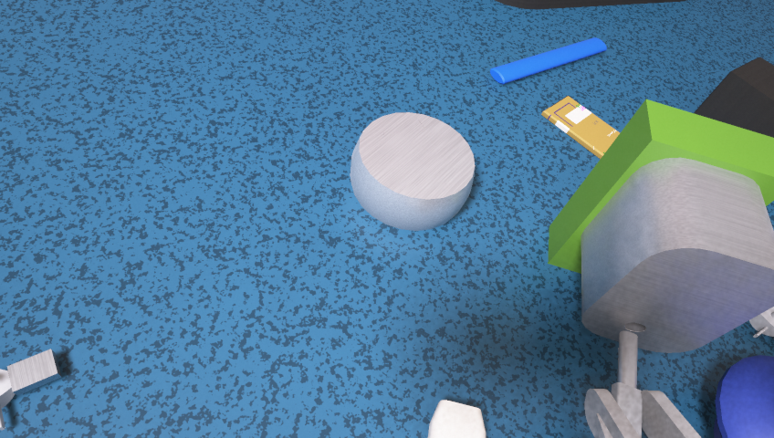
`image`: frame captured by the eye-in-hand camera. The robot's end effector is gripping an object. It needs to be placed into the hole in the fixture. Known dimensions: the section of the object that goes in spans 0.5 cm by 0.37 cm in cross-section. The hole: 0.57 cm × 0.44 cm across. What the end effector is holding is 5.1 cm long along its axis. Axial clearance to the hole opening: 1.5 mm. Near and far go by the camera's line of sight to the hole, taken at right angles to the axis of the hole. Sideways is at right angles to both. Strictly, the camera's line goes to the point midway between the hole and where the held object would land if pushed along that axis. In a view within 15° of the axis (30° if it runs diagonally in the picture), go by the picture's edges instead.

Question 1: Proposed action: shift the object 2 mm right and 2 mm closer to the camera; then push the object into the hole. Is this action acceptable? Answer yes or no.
No. Tilt the object's tail end 5° right, pivoting on its tip. Twist it 2° counterclockwise, as seen from its tail end. Then make that move, and slide it straight in.
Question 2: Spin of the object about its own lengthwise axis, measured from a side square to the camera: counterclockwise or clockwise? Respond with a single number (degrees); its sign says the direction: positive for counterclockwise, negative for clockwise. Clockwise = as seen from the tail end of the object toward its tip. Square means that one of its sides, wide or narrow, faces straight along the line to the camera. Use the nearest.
-32
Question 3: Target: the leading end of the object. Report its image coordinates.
(628, 334)
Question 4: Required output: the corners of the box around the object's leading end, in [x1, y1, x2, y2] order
[619, 330, 637, 338]
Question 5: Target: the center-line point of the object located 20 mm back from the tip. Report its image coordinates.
(626, 401)
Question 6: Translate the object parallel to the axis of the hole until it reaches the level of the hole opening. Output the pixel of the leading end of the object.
(628, 330)
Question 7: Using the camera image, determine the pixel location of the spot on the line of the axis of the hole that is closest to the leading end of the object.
(635, 332)
